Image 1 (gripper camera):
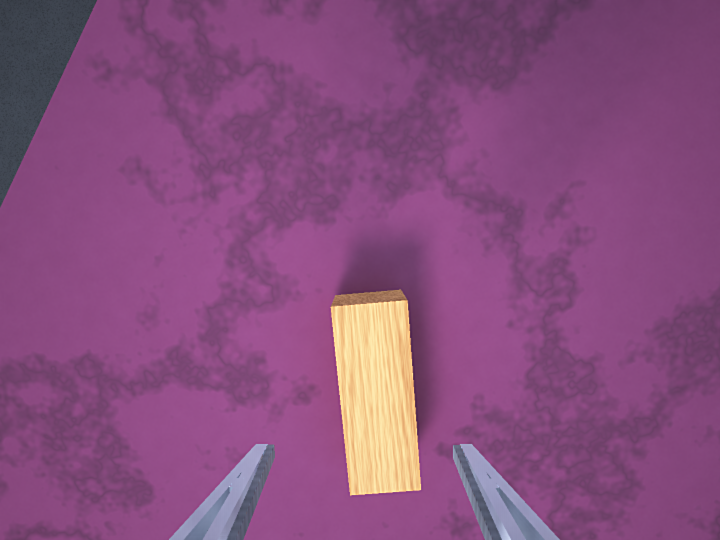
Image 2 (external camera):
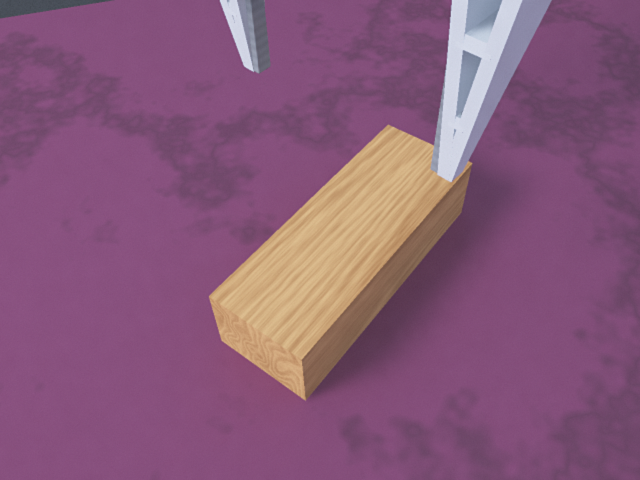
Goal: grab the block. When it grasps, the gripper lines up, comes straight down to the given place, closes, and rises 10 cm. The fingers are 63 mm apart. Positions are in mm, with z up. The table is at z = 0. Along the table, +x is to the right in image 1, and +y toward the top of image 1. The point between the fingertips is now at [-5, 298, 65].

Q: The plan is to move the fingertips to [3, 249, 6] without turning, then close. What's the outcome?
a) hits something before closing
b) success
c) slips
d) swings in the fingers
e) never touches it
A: b
